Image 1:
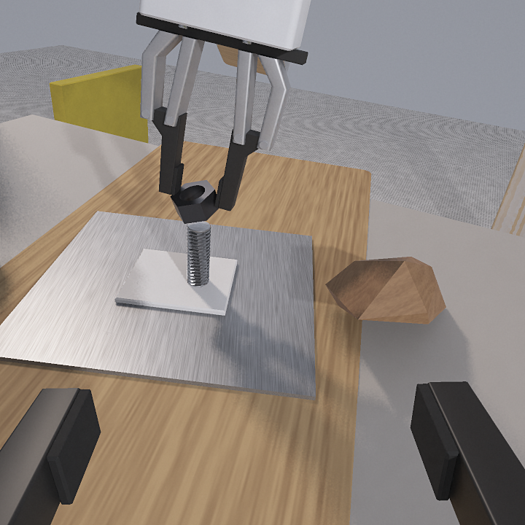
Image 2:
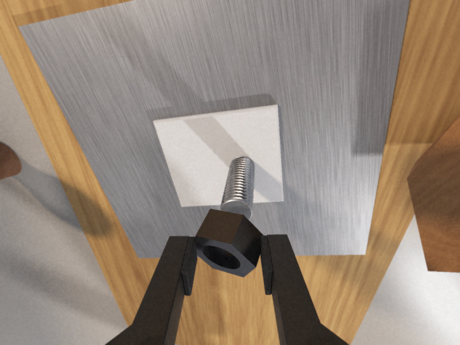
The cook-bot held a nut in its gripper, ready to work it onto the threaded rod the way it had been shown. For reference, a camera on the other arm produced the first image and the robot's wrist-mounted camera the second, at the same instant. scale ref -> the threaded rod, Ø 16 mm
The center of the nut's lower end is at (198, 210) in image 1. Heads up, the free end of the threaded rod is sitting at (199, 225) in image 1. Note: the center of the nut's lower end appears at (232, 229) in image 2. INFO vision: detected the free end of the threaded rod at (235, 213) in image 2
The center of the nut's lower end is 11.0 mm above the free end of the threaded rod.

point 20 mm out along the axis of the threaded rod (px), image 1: (199, 197)
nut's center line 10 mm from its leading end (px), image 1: (194, 197)
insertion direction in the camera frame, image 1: [-0.08, 0.84, 0.53]
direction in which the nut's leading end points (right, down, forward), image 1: [0.23, 0.73, 0.65]
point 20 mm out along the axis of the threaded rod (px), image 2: (231, 245)
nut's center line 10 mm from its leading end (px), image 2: (224, 249)
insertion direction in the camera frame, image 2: [0.11, -0.52, 0.85]
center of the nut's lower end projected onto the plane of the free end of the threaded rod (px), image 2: (235, 213)
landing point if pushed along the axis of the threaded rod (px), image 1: (198, 225)
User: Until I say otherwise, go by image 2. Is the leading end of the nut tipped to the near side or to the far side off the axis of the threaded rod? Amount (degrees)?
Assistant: near side, 15°
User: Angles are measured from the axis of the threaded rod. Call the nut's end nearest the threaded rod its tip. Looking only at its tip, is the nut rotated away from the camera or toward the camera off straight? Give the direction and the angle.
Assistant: Toward the camera, 15°
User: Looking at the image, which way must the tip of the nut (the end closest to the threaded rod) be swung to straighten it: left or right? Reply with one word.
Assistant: left
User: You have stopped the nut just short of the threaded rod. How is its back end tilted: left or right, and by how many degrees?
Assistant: Left, 14°
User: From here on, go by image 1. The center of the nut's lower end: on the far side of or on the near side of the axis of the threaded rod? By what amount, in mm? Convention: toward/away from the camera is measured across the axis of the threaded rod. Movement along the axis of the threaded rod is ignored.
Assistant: far side, 0.1 mm
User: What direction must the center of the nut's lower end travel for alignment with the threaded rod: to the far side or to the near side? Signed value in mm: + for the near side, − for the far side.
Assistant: 0.1
